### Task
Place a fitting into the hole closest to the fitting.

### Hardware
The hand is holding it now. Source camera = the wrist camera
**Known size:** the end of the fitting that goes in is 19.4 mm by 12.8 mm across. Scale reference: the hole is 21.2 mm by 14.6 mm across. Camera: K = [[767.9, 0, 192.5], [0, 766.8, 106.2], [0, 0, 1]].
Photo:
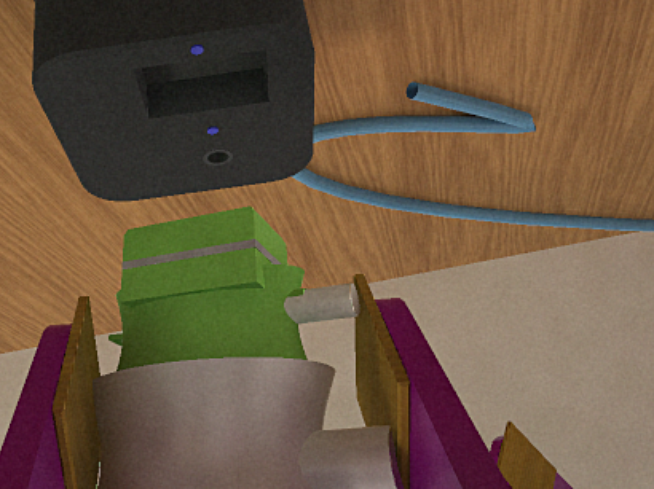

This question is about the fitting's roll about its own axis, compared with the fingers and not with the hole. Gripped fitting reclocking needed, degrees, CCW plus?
-22°
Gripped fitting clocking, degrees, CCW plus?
+22°
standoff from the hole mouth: 28 mm
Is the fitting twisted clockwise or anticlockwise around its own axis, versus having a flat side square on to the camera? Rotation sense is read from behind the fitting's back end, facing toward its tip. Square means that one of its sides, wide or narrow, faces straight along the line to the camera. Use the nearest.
anticlockwise
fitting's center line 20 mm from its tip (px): (207, 379)
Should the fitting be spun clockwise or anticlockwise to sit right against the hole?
clockwise
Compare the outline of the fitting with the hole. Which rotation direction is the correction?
Clockwise
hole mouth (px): (204, 86)
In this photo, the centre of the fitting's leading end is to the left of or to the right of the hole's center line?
left
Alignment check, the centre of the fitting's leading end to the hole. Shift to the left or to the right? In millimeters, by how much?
2 mm right
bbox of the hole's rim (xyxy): [133, 49, 269, 118]
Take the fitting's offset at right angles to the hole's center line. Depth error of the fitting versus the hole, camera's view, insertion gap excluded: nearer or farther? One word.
nearer
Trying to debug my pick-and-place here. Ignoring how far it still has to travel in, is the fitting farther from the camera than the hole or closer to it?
Closer
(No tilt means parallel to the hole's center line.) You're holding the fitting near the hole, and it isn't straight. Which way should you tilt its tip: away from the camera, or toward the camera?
away
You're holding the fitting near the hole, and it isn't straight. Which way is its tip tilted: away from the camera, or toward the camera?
toward
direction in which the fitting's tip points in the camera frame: [0.00, -0.85, 0.53]
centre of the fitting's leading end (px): (206, 233)
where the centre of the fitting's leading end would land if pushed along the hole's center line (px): (189, 76)
